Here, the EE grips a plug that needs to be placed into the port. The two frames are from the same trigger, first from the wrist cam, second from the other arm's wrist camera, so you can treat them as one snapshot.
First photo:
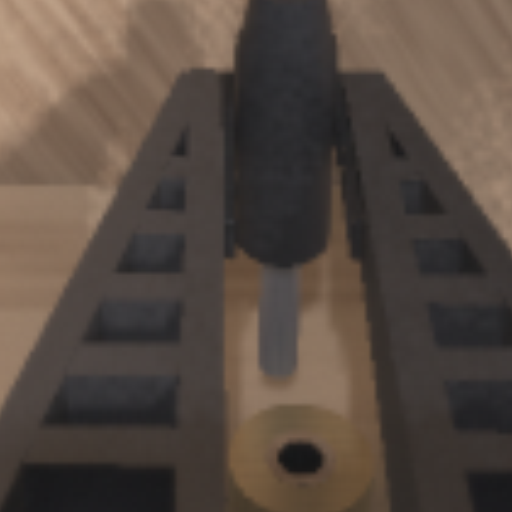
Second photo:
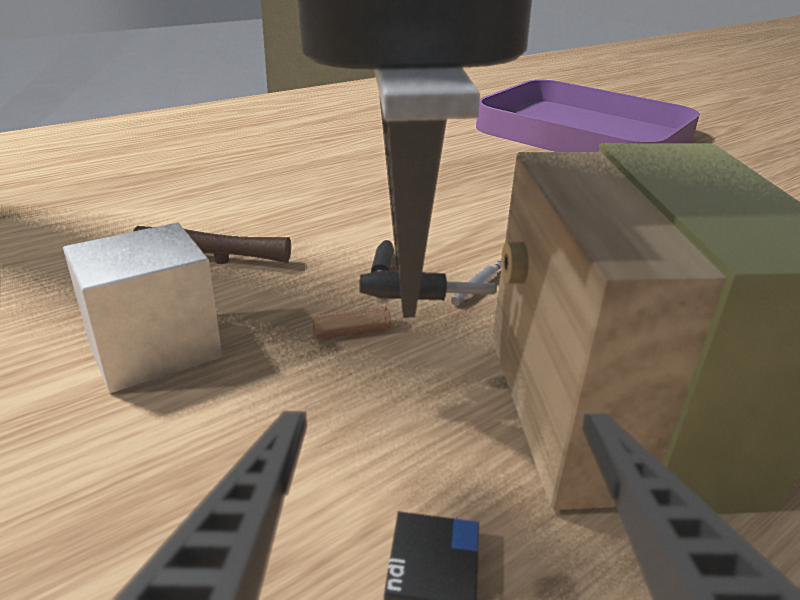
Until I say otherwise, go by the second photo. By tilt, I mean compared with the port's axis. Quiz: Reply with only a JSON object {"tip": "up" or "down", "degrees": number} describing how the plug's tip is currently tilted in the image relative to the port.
{"tip": "down", "degrees": 3}
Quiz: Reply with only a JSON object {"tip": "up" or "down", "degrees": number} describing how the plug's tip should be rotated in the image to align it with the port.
{"tip": "up", "degrees": 3}
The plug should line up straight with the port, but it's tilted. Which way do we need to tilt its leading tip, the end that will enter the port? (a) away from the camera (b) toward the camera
b
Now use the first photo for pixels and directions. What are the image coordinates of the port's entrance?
[300, 458]
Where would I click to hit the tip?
[277, 366]
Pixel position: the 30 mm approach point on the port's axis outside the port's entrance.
[309, 207]
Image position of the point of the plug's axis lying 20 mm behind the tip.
[282, 216]
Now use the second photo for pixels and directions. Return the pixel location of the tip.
[495, 288]
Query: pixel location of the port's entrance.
[506, 263]
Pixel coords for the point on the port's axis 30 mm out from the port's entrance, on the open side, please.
[418, 264]
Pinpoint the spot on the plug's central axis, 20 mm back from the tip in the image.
[438, 286]
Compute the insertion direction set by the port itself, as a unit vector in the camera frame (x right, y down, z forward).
[1.00, -0.02, 0.09]
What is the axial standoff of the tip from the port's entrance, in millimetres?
3.0 mm
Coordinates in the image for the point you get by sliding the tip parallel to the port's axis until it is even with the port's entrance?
[504, 288]
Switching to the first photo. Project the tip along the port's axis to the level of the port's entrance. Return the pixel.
[277, 388]
